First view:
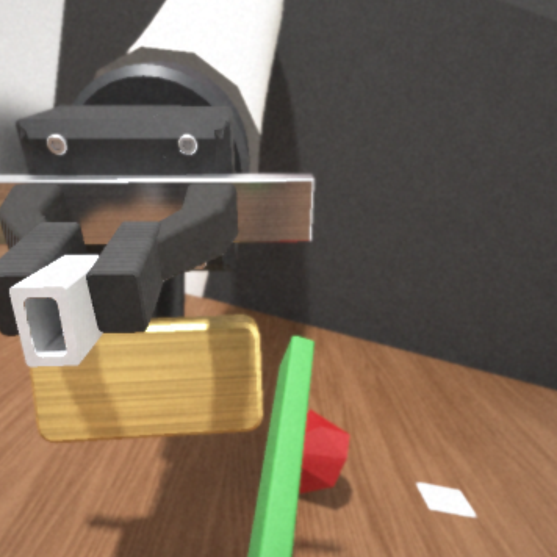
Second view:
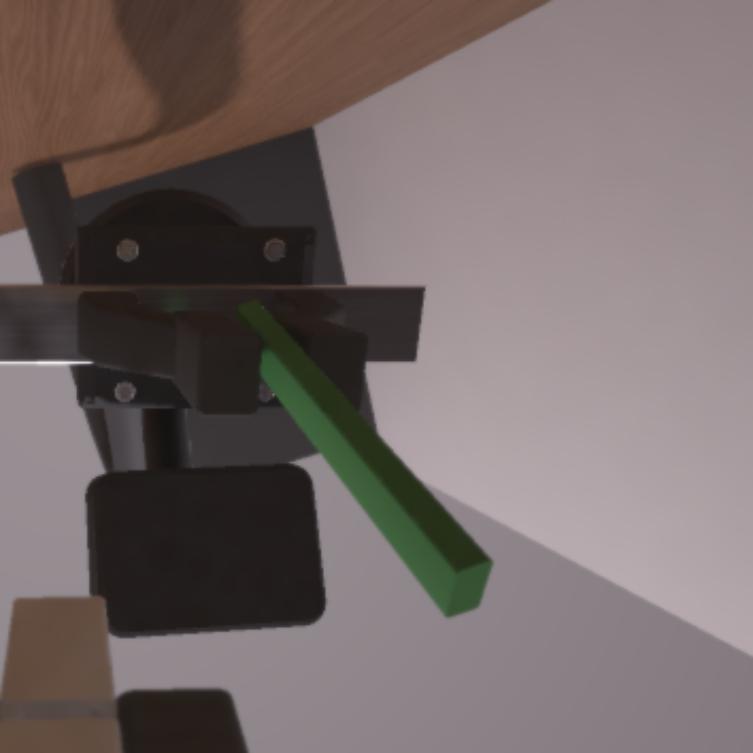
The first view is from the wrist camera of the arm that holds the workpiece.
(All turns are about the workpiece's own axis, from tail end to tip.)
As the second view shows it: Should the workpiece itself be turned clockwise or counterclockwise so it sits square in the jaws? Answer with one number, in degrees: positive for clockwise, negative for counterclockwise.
14
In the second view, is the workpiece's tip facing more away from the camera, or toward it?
Toward
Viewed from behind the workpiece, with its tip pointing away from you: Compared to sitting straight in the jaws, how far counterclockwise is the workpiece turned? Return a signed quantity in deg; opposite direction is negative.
-14
